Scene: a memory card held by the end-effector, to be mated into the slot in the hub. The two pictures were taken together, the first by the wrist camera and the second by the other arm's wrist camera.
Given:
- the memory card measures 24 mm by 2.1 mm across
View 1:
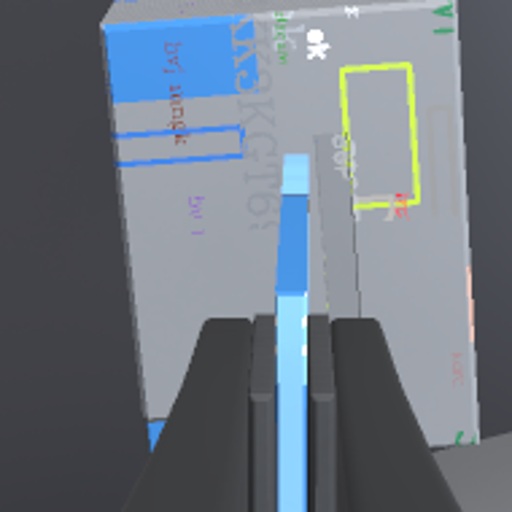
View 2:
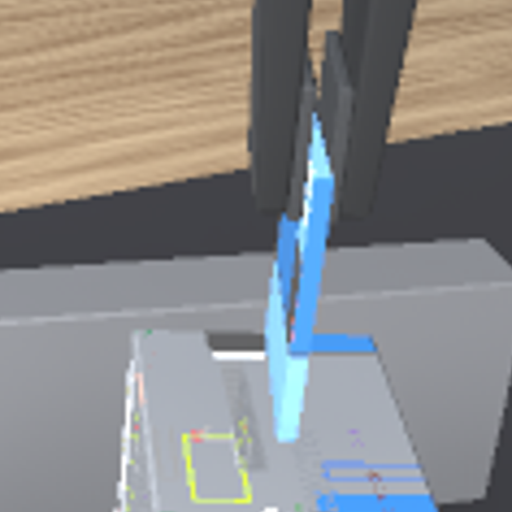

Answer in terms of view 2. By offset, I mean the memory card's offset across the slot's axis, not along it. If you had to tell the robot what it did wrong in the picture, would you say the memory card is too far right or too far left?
I'd say it's too far right.
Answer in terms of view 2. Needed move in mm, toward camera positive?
1 mm
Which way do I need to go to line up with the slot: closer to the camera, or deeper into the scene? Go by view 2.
Closer to the camera.
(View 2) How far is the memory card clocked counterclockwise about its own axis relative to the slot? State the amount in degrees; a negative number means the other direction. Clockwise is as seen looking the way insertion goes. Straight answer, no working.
-4
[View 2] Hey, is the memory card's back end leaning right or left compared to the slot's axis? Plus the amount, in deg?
right, 1°
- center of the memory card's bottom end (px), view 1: [296, 283]
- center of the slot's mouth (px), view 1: [340, 263]
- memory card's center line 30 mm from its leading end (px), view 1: [291, 445]
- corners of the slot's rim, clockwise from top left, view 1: [313, 134], [347, 132], [365, 387], [333, 389]
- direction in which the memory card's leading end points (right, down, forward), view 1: [0.01, -0.22, 0.98]
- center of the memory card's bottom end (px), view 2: [279, 385]
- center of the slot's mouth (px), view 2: [242, 410]
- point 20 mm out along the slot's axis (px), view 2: [260, 259]
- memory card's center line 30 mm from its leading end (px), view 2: [311, 150]
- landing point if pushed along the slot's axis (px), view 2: [276, 410]
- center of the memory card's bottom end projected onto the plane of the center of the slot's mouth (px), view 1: [296, 268]
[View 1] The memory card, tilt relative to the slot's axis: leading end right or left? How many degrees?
0°
